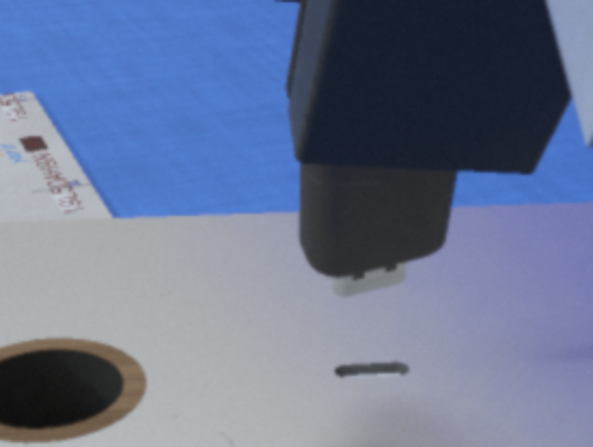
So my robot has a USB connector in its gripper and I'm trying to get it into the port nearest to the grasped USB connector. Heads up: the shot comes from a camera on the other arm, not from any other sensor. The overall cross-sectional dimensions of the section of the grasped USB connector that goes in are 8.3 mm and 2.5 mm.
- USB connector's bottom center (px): (368, 283)
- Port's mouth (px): (372, 370)
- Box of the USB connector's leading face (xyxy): [332, 268, 405, 298]
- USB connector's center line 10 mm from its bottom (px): (374, 219)
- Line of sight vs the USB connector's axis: 39°
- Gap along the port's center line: 11.8 mm
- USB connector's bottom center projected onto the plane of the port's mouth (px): (365, 377)

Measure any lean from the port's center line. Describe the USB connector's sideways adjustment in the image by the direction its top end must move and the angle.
Left, 2°

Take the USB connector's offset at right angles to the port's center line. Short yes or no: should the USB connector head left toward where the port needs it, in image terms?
No

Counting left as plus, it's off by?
0.7 mm

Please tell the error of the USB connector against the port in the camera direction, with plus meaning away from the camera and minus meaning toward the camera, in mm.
-1.6 mm

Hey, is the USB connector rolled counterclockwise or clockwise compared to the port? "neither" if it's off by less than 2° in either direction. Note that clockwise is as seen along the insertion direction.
Counterclockwise

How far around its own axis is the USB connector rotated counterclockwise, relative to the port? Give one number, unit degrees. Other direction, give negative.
+12

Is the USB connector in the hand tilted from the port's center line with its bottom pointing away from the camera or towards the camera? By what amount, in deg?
24° away
